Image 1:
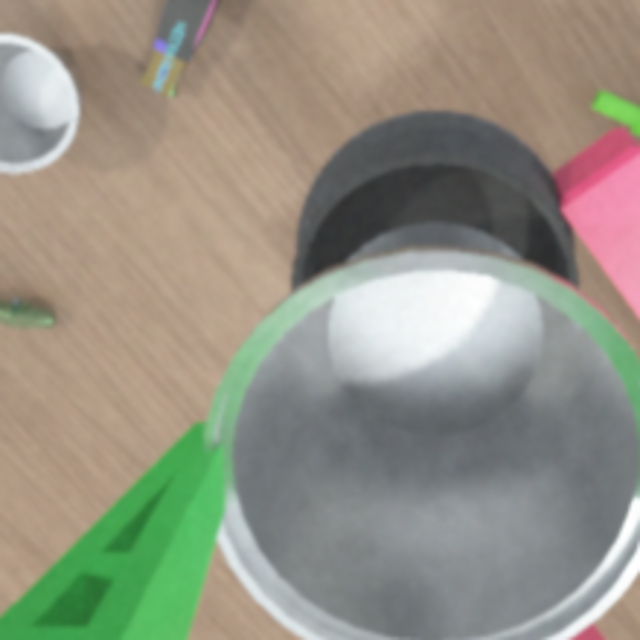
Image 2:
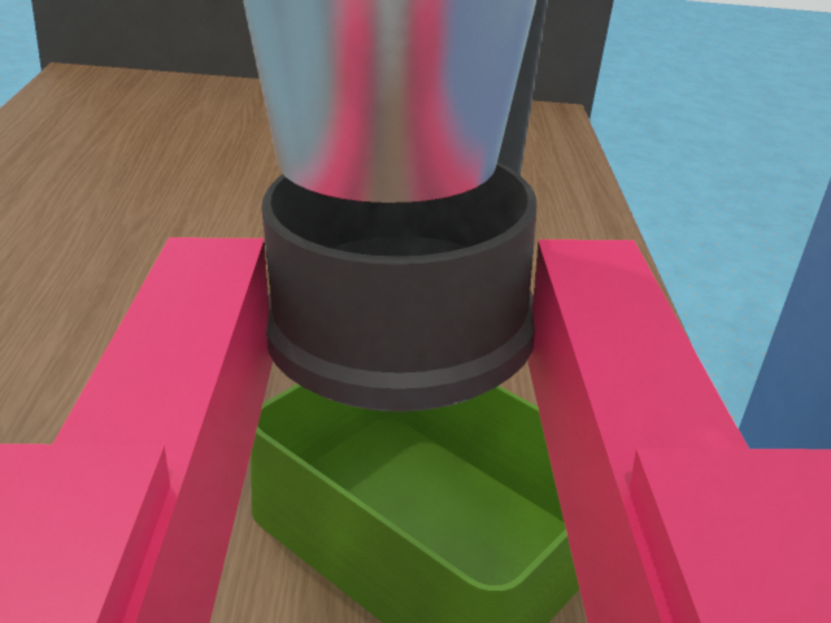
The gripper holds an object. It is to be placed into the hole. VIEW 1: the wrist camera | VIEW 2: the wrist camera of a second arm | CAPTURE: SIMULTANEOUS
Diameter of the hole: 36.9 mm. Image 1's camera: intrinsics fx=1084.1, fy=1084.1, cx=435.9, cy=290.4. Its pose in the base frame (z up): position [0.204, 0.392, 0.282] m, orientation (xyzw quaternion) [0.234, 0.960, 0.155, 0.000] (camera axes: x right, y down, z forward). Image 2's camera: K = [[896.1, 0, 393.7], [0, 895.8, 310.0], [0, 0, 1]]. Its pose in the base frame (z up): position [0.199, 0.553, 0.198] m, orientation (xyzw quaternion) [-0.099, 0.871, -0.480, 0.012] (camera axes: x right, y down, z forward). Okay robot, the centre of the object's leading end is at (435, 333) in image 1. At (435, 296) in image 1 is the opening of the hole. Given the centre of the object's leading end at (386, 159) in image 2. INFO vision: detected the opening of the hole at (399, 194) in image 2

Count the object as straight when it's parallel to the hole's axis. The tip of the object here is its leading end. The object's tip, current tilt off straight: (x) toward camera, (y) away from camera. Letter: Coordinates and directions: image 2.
x
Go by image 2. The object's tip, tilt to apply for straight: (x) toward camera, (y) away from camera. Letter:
y
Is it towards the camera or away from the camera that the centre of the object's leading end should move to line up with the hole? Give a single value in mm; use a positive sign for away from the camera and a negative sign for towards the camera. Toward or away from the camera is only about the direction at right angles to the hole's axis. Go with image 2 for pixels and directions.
2.3
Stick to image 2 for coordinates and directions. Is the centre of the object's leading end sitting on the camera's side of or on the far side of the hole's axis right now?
Camera's side
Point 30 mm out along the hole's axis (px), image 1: (434, 390)
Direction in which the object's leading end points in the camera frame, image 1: [0.00, -0.30, 0.96]
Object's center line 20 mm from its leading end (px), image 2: (389, 9)
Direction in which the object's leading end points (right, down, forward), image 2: [-0.02, 0.86, 0.50]
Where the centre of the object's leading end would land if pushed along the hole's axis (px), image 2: (387, 201)
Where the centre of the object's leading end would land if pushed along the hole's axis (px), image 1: (435, 315)
